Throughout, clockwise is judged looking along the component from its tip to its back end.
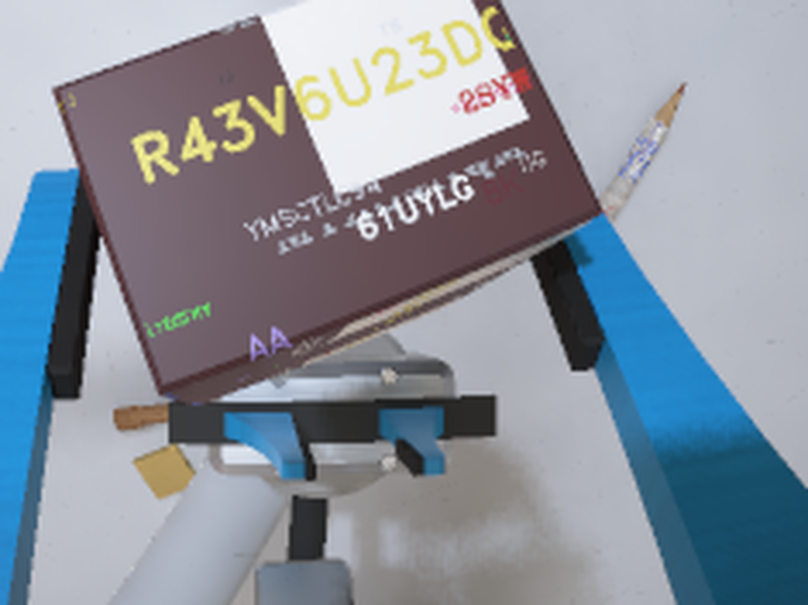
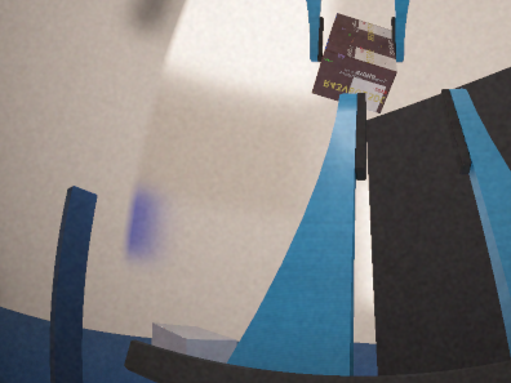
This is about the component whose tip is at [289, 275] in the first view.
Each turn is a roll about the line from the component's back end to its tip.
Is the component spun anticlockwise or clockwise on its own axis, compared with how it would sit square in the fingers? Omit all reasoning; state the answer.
clockwise
